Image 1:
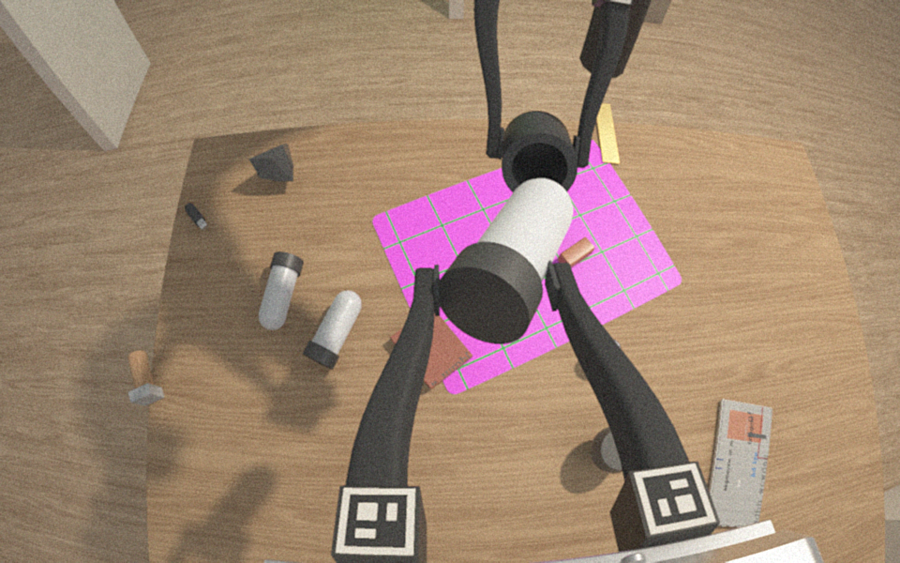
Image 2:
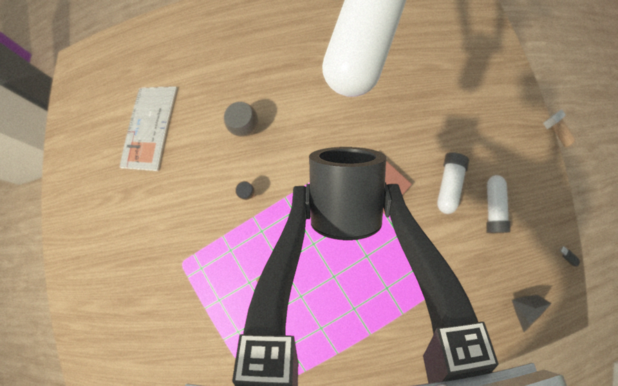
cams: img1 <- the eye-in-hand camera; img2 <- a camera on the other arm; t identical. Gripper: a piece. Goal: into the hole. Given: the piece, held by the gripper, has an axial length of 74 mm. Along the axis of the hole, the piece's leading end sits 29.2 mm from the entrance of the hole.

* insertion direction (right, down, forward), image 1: [0.10, -0.61, 0.78]
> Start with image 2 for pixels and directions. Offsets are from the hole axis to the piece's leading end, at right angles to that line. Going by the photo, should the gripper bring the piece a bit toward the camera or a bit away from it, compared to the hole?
A bit away from the camera, 0.9 mm.
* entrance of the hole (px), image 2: (347, 155)
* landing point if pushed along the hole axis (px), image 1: (545, 168)
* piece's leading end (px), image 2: (342, 94)
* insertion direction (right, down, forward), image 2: [0.02, 0.93, 0.37]
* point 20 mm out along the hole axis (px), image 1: (542, 187)
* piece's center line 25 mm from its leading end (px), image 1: (531, 226)
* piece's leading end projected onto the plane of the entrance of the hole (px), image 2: (342, 156)
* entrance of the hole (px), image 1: (539, 169)
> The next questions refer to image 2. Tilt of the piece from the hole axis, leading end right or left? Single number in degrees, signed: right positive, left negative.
-19
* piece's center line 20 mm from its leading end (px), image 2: (356, 54)
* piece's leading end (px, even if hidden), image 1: (549, 196)
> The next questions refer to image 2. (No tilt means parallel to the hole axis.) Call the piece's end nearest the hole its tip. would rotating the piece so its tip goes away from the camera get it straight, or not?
yes
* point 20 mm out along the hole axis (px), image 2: (348, 114)
